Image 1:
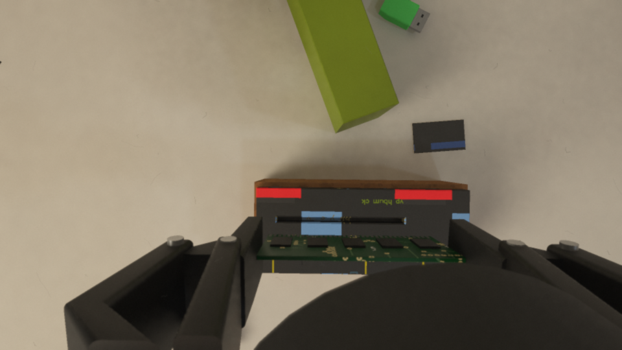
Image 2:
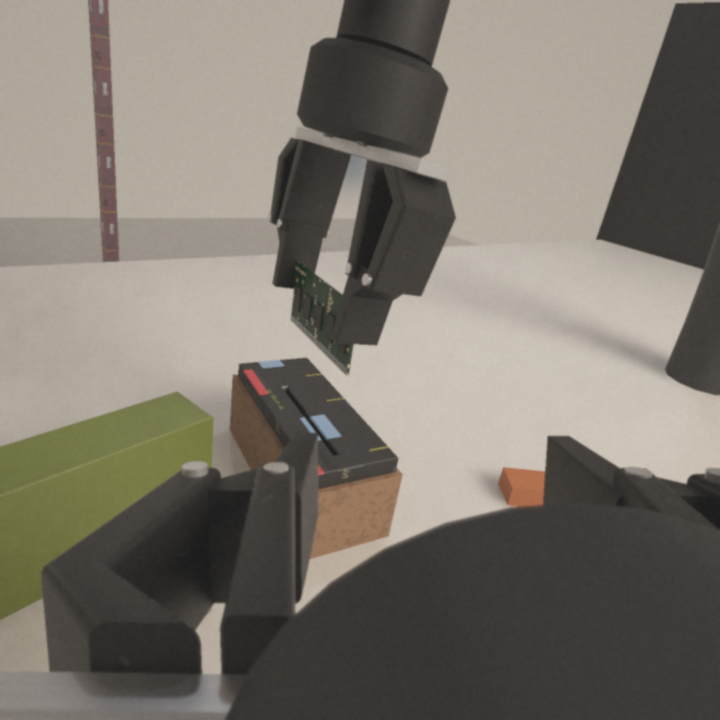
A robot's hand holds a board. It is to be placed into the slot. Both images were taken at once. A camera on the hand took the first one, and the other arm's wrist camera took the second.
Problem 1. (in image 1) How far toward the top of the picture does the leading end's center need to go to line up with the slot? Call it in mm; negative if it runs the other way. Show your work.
Leading end at [349, 237], slot at [340, 220]
Gap along the axis ≈ 44.4 mm
Pushed straight in, it lands at [341, 220]
Its miss has a component of 0.2 px toward the bottom of the picture
Scale that way ≈ 1.76 px/mm
Offset = 0.2 / 1.76 = 0.1 mm
=> 0.1
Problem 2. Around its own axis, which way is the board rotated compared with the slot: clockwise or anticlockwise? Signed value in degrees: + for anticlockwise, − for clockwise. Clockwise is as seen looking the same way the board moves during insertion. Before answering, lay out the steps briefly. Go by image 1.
Across its leading end, its midline runs from [271, 236] to [427, 237]
Matched to the slot, that would run from [271, 236] to [427, 237]
So it's rolled about 0°
=> 0
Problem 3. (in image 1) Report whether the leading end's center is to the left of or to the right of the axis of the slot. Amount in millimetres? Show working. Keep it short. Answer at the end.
Leading end at [349, 237], slot at [340, 220]
Gap along the axis ≈ 44.4 mm
Pushed straight in, it lands at [341, 220]
Its miss has a component of 0.9 px to the right
Scale that way ≈ 1.77 px/mm
Offset = 0.9 / 1.77 = 0.5 mm
=> 0.5 mm right
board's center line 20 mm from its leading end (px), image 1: [355, 248]
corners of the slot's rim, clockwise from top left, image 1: [277, 216], [404, 218], [403, 223], [277, 221]
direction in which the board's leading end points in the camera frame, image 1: [0.00, -0.02, 1.00]
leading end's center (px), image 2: [316, 345]
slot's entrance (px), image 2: [308, 417]
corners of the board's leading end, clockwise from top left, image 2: [291, 321], [293, 321], [347, 374], [344, 375]
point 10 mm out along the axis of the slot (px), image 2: [310, 402]
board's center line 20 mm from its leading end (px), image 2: [321, 310]
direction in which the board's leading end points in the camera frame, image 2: [-0.14, 0.90, 0.41]
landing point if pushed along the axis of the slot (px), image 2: [307, 417]
